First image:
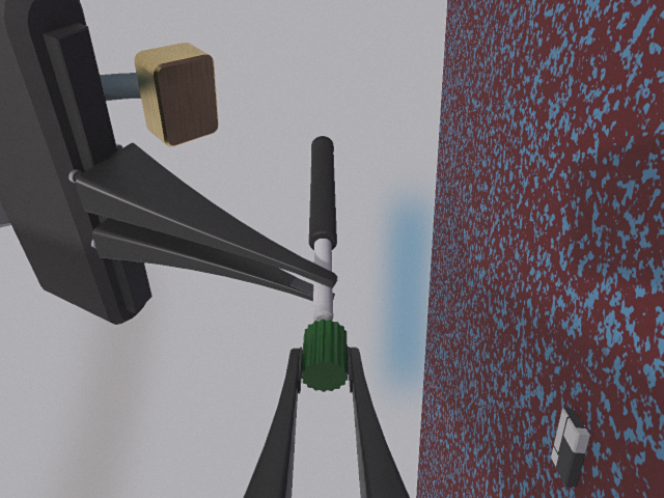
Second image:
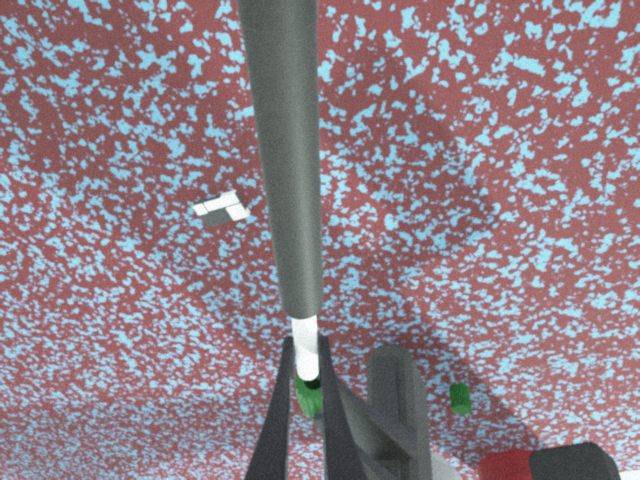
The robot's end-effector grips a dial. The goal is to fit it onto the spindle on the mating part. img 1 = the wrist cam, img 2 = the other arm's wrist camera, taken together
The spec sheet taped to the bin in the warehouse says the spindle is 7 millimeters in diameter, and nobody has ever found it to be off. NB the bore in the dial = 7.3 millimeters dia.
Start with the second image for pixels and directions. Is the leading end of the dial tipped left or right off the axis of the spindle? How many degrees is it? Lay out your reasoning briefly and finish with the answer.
Leading end at (313, 380)
10 mm back along its center line: (317, 393)
If it were straight, that would be at (314, 392)
The difference has a component of 2.2 px right
At about 2.72 px/mm, that's 2.2 / 2.72 = 0.8 mm
Its tail end leans asin(0.8 / 10) = 5° that way, so its leading end points left
So: 5° left
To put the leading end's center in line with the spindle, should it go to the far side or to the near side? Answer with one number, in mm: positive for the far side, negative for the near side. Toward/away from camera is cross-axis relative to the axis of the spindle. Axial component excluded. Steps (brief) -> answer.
The second image: leading end at (313, 380), spindle at (308, 371)
The first image: leading end at (325, 334), spindle at (323, 319)
Let g be the gap along the axis, d the offset away from the second image's camera, and s the offset to the right in the second image
s ≈ 1.7 mm
In the second image it looks 3.1 mm out along the axis: 0.45 g - 0.89 d + 0.01 s = 3.1
In the first image it looks 4.8 mm out along the axis: 0.77 g + 0.11 d - 0.63 s = 4.8
Solving: g = 7.6 mm, d = 0.4 mm
So: -0.4
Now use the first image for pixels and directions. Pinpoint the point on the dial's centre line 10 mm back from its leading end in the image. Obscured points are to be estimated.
(324, 358)
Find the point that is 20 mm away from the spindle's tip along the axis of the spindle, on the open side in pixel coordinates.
(323, 369)
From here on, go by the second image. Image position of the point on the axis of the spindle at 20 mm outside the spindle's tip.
(310, 397)
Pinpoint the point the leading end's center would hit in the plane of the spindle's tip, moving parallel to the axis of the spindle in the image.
(313, 370)
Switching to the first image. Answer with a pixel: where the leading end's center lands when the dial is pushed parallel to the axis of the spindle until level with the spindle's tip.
(325, 316)
